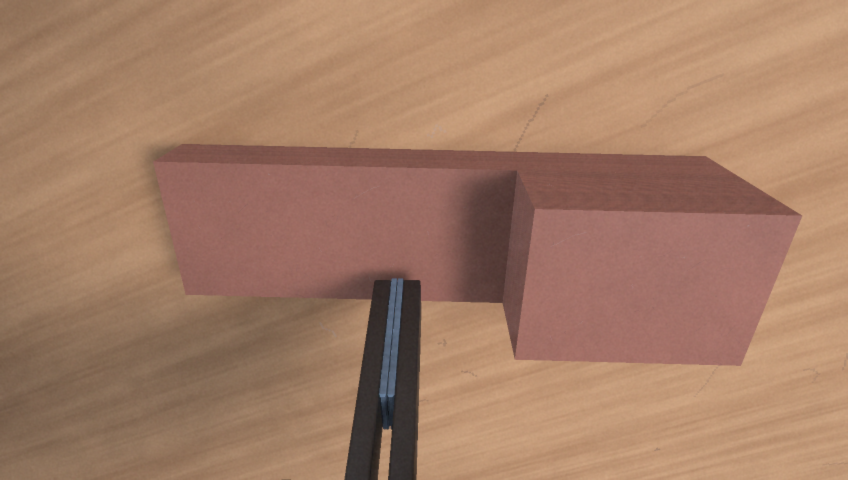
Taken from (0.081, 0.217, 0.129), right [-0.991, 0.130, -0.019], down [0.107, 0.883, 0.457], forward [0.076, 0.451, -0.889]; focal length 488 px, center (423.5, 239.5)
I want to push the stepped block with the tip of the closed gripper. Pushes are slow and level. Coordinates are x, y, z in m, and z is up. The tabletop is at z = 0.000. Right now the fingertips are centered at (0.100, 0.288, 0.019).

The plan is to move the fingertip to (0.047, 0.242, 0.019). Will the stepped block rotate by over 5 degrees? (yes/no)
yes

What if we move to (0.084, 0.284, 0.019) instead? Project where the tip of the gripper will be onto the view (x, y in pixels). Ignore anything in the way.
(454, 274)

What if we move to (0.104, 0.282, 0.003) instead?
(384, 247)

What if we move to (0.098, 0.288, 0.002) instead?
(406, 262)
